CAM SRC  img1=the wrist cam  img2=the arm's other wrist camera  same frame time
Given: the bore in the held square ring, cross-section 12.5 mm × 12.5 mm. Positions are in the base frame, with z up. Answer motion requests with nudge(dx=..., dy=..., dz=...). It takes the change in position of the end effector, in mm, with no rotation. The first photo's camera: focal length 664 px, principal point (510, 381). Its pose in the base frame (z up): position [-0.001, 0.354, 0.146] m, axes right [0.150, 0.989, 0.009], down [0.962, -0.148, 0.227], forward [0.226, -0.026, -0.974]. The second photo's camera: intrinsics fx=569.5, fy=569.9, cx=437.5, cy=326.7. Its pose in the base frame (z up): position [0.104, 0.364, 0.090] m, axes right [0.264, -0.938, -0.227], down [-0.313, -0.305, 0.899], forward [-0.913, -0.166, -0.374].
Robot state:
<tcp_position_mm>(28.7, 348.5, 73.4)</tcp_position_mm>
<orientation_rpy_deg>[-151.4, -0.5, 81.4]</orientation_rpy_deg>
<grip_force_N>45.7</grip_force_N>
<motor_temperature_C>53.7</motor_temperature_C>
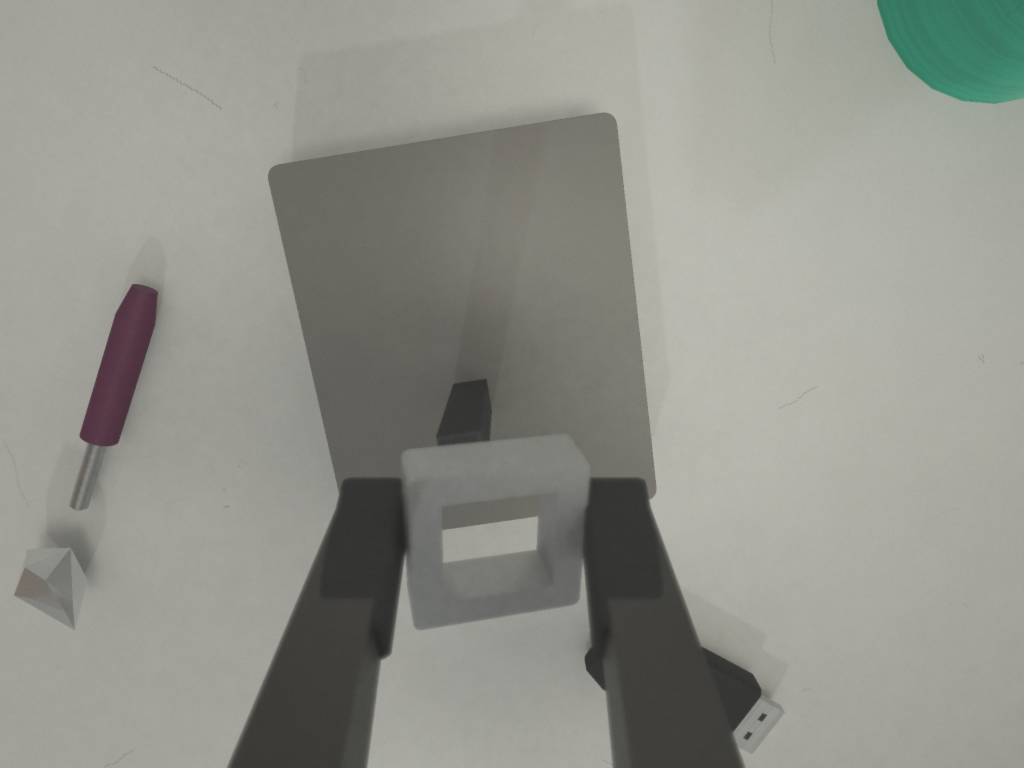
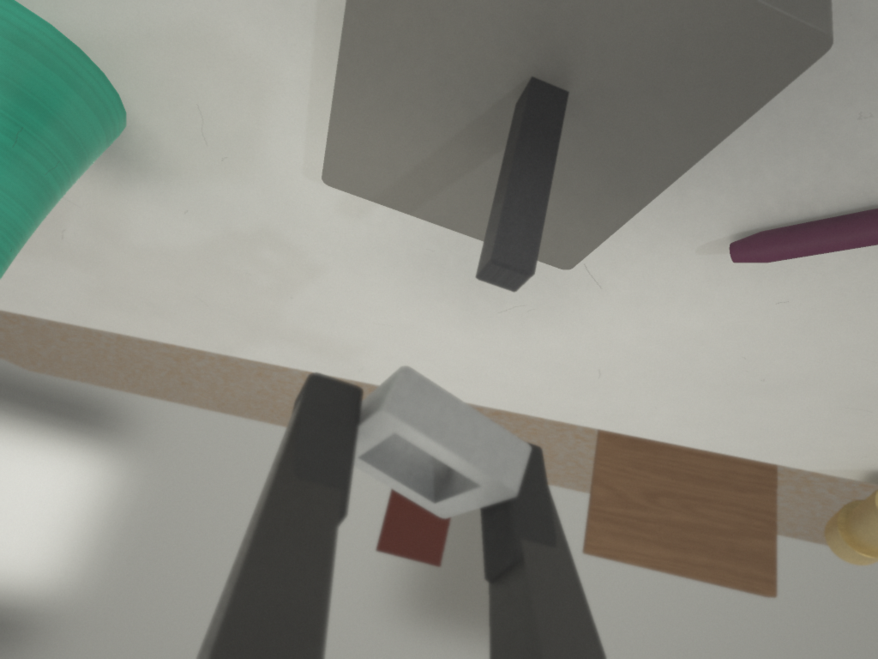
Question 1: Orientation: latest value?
[-151.4, -0.5, 81.4]
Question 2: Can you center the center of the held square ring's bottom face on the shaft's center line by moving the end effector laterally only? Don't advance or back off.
nudge(dx=0.8, dy=-4.7, dz=0.0)
